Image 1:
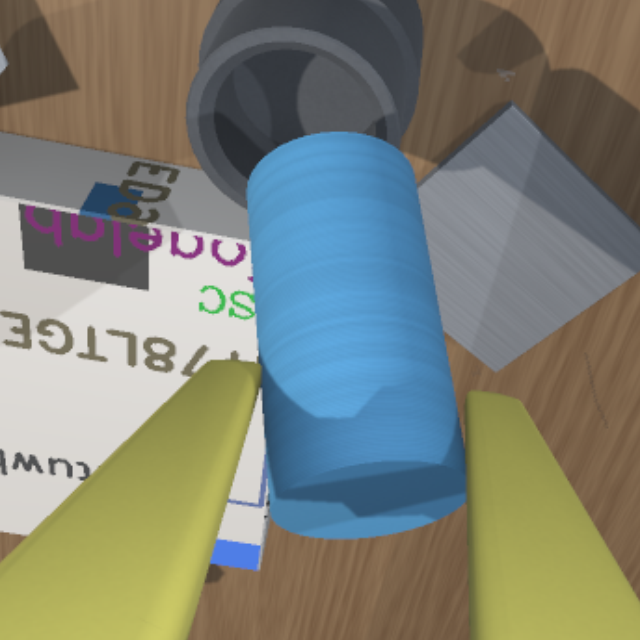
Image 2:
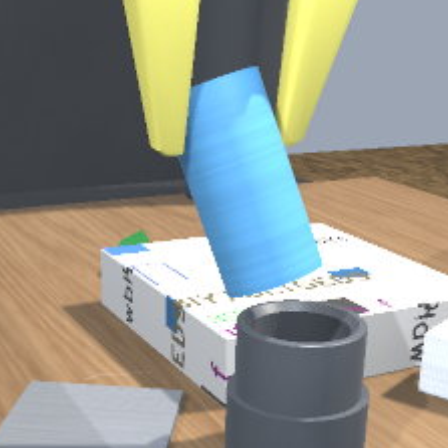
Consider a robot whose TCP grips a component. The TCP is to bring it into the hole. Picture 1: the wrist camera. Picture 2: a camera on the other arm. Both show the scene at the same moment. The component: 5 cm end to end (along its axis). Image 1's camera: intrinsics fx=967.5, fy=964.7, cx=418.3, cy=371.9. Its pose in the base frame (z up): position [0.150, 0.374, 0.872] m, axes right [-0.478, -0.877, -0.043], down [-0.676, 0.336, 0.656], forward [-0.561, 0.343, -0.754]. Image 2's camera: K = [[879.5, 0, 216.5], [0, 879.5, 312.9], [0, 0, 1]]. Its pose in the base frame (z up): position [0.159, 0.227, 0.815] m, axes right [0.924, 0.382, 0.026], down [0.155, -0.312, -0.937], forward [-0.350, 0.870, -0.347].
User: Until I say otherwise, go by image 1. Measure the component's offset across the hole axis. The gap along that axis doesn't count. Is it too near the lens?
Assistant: No
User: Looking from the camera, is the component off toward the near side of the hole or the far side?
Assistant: Far side
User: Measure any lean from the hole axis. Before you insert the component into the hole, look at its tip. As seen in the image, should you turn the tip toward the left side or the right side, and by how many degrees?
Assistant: The right side, 15.9 degrees
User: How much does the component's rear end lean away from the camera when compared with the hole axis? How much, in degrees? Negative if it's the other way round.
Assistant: +16.5
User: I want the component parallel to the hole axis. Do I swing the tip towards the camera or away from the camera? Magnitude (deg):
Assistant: away, 16.5°
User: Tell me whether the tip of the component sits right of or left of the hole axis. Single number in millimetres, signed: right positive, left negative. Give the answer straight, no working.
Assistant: +7.8
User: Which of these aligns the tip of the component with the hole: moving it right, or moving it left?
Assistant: left
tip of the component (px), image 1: [332, 191]
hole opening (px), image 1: [293, 133]
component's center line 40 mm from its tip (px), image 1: [363, 433]
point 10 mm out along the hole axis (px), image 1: [283, 165]
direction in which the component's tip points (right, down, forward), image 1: [-0.14, -0.87, 0.48]
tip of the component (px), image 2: [274, 279]
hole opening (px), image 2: [301, 320]
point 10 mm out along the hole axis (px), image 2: [304, 283]
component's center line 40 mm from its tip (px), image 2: [221, 123]
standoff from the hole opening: 11.7 mm
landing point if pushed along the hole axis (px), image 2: [272, 323]
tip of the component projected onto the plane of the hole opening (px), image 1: [340, 153]
